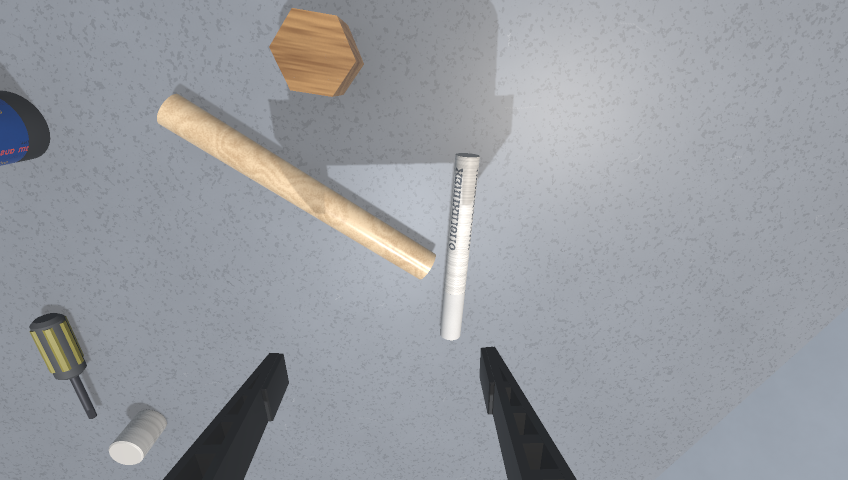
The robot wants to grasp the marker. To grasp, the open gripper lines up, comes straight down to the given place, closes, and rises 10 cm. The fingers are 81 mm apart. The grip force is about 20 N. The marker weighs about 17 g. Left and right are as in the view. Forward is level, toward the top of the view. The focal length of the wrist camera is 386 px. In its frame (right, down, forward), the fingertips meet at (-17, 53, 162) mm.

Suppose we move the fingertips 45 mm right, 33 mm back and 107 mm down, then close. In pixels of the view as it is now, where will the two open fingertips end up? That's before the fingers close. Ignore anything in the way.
(402, 301) and (516, 298)

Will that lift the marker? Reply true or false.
false
